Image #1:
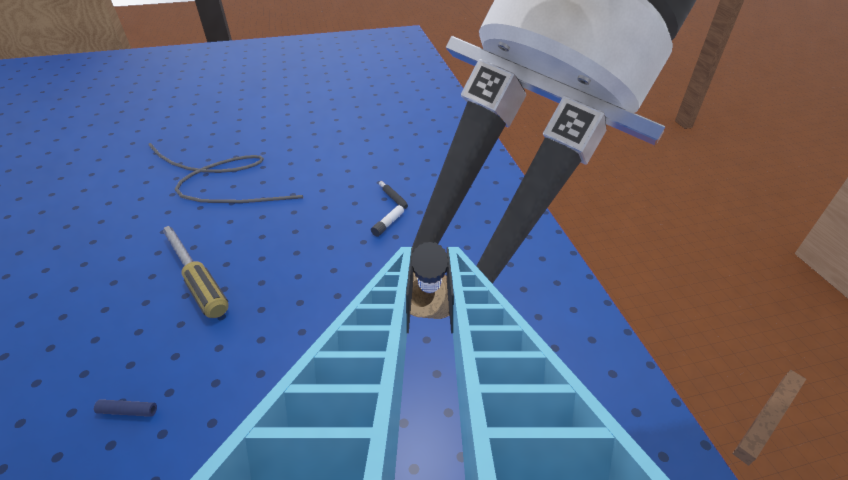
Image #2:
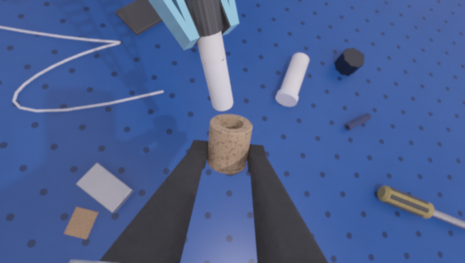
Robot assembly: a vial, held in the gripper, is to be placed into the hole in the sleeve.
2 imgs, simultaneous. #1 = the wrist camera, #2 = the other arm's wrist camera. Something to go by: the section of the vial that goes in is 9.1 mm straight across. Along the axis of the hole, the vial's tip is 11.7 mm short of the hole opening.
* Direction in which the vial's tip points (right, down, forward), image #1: [0.00, 0.23, 0.97]
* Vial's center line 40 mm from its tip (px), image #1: [429, 262]
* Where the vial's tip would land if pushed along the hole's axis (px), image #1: [438, 284]
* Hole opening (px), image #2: [231, 122]
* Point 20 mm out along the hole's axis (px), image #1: [403, 288]
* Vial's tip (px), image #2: [223, 105]
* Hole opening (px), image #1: [421, 292]
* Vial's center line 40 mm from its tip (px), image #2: [203, 8]
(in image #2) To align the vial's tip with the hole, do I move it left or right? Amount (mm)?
Right, 4.6 mm
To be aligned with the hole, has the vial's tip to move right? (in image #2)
Yes
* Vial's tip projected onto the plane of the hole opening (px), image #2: [220, 128]
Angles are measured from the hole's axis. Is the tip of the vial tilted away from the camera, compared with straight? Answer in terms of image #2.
Yes
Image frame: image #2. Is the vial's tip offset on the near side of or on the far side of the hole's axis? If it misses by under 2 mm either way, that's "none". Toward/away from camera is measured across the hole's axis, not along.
Near side
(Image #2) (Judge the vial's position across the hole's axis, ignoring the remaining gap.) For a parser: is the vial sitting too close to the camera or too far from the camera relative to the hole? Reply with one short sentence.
It is too close to the camera.
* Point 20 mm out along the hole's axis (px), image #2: [236, 83]
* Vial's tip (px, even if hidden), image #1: [429, 281]
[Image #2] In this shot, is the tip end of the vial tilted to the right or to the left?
It's tilted to the right.
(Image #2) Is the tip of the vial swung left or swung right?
It's swung right.
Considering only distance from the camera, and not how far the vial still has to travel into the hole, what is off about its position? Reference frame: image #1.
It is too close to the camera
